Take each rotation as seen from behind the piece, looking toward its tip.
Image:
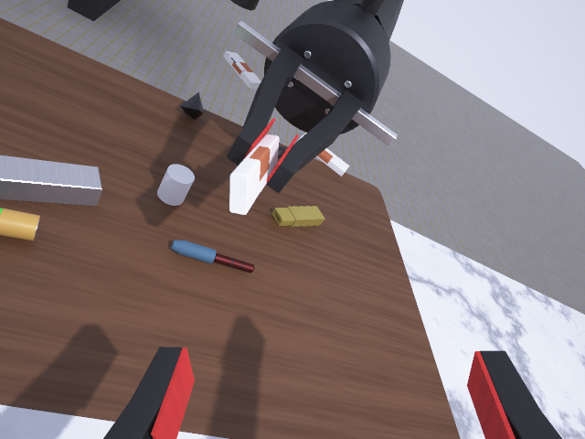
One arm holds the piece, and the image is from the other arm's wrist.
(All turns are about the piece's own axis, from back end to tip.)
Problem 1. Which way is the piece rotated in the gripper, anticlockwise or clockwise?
Clockwise
